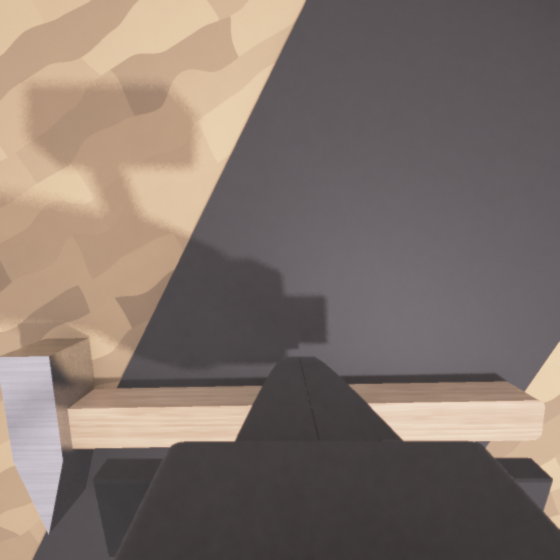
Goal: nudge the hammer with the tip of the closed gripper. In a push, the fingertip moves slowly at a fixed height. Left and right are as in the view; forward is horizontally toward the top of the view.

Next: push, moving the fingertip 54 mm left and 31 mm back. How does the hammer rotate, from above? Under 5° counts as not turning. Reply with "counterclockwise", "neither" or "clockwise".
clockwise

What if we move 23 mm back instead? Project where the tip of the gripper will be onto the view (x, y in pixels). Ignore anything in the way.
(298, 404)
